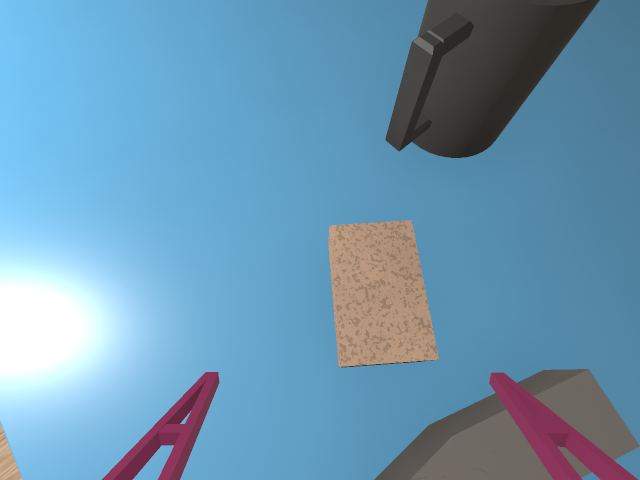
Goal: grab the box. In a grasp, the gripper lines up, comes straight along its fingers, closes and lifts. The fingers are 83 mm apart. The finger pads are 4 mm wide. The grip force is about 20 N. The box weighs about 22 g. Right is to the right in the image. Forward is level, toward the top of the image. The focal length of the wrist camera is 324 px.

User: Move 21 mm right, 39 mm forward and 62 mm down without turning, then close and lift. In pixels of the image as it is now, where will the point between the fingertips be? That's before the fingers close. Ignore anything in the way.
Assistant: (380, 295)

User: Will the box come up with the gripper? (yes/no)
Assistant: yes

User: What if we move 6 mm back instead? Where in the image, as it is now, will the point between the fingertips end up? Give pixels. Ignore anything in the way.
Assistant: (355, 398)

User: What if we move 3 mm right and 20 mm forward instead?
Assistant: (361, 311)

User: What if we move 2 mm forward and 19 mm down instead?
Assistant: (349, 371)

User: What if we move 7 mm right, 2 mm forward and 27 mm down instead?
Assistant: (366, 371)
